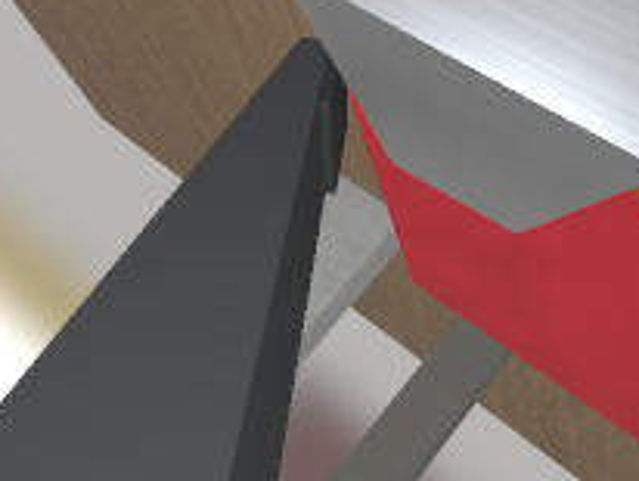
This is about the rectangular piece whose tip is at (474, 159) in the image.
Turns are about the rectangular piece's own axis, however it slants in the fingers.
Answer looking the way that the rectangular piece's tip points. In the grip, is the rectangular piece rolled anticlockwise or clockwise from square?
clockwise
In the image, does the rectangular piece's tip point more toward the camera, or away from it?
away
